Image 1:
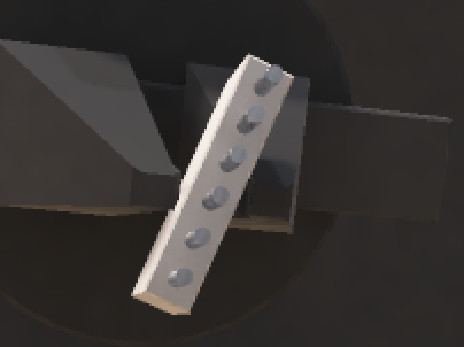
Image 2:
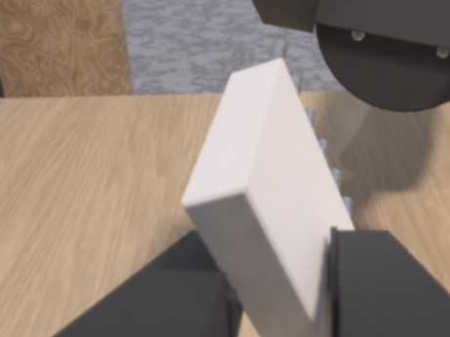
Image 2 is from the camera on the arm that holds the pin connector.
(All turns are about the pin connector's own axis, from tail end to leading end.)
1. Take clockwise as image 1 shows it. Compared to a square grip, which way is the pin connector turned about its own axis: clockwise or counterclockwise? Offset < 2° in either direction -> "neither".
clockwise
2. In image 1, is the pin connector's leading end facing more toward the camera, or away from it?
toward
